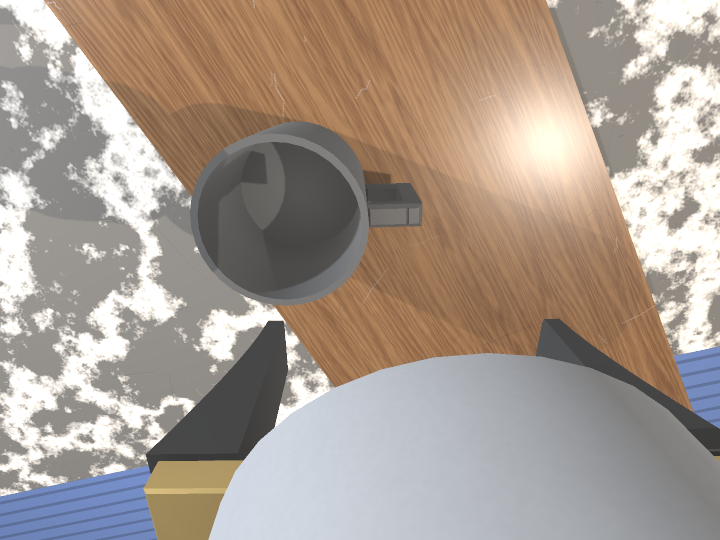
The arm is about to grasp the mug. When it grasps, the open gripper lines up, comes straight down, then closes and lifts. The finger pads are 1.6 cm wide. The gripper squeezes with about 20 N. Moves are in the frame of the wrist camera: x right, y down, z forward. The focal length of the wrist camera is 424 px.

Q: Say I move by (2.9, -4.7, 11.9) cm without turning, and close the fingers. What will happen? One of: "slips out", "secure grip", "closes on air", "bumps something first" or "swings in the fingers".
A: bumps something first

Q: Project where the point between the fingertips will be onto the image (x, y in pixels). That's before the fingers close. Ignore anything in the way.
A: (439, 220)
